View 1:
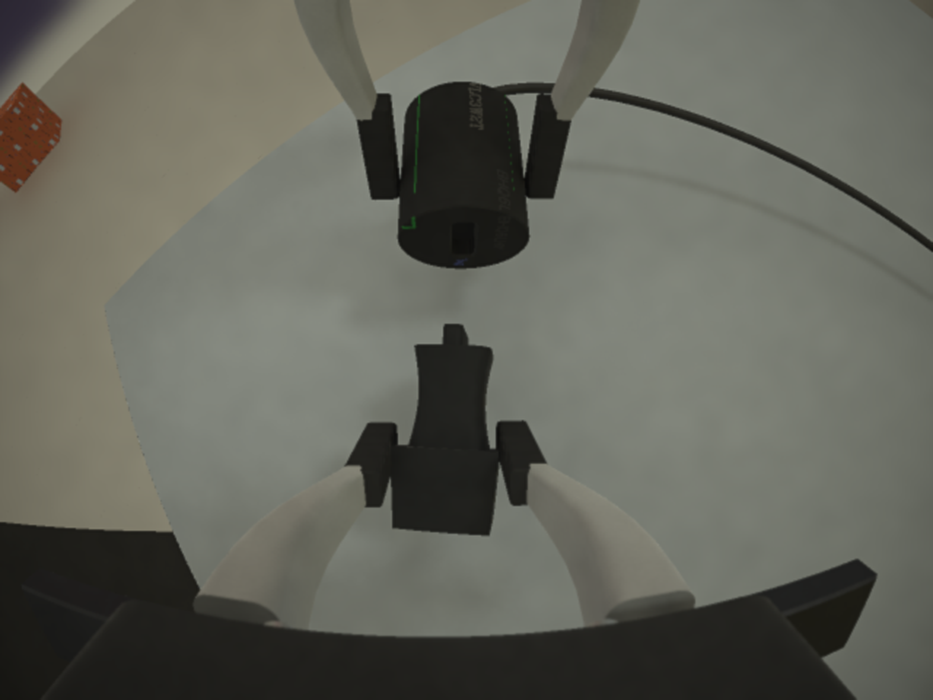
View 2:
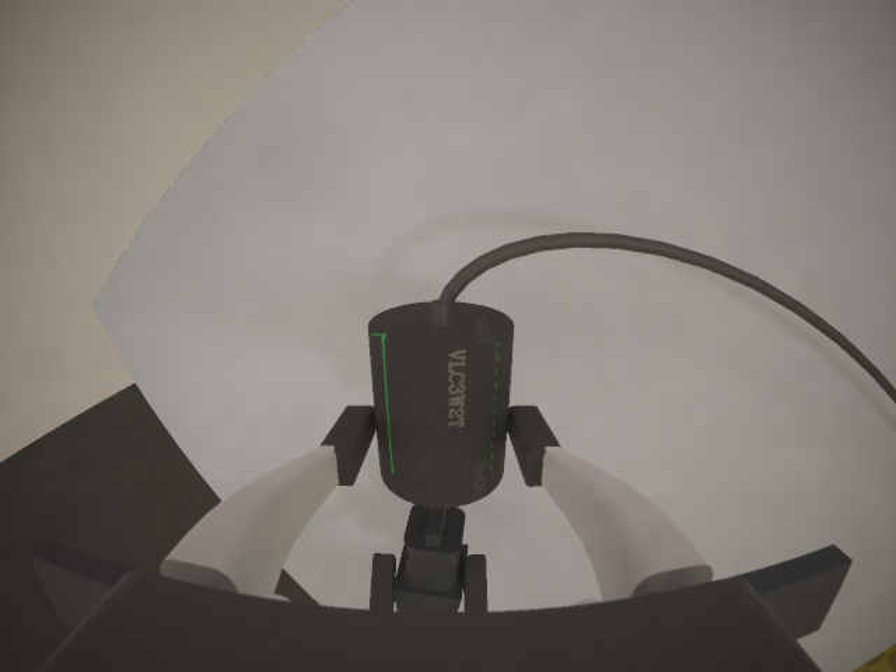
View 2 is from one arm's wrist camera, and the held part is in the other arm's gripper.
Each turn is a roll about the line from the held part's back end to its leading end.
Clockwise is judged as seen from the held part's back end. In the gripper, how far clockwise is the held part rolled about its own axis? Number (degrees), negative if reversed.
-7

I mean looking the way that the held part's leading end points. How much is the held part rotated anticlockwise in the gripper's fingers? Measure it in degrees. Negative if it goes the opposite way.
7

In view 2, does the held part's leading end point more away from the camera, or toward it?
Toward
